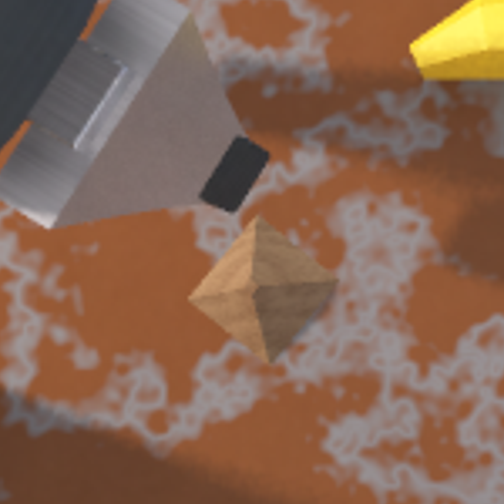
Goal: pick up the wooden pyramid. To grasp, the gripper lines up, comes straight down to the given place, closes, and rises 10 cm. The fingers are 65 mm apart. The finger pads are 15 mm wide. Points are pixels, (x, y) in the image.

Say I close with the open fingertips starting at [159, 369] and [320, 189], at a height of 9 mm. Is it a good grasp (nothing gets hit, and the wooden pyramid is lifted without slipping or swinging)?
No.
